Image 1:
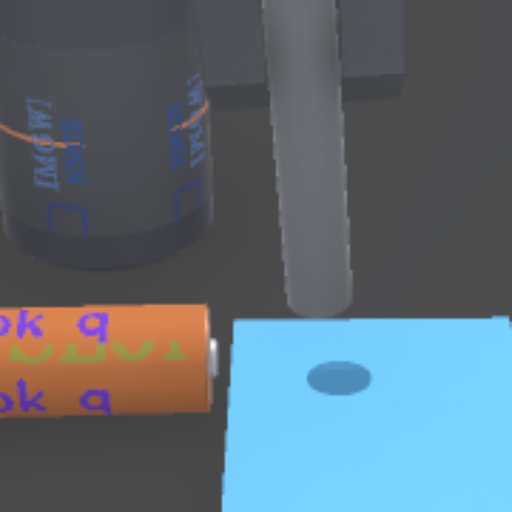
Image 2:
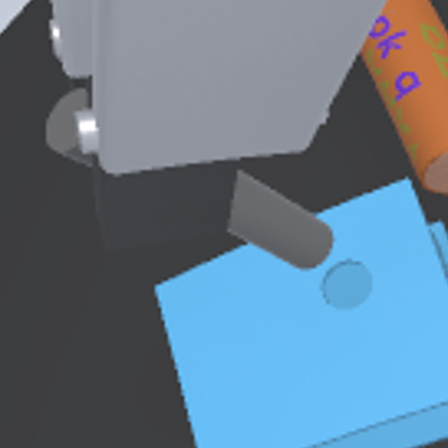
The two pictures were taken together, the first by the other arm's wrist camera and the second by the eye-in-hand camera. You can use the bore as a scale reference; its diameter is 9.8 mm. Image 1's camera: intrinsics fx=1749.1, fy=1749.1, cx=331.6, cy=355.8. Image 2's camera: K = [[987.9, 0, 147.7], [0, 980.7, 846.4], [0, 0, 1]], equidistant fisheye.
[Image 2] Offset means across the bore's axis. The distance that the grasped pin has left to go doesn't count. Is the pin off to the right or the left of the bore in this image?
The left
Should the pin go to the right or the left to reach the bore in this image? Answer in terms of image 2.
The right
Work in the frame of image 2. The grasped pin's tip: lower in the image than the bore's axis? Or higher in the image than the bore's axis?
Higher
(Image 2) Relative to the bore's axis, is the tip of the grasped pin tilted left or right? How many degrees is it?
Right, 9.3°
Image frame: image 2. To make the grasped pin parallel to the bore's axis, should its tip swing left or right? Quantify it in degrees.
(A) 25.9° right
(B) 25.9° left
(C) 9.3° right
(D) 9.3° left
D
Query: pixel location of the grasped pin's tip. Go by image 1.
[319, 297]
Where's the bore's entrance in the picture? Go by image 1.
[339, 378]
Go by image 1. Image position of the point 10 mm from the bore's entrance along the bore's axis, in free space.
[339, 321]
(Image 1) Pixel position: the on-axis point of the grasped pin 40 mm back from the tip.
[303, 62]
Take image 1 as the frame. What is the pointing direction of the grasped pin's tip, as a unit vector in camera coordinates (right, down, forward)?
[0.05, 0.76, 0.65]
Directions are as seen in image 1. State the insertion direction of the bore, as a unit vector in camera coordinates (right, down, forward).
[0.00, 0.85, 0.53]
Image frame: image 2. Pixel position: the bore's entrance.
[346, 284]
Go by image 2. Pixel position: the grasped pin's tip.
[309, 244]
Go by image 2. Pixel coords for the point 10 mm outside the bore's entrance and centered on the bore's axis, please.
[325, 266]
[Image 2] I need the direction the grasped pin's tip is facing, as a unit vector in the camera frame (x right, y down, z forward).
[0.67, -0.14, 0.73]
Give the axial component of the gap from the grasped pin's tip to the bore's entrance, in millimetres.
14.2 mm
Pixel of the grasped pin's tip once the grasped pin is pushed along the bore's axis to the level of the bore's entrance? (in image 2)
[341, 272]
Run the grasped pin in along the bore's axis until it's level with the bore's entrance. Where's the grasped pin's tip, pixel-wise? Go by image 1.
[320, 379]
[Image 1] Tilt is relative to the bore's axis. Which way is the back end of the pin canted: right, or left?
It's canted left.
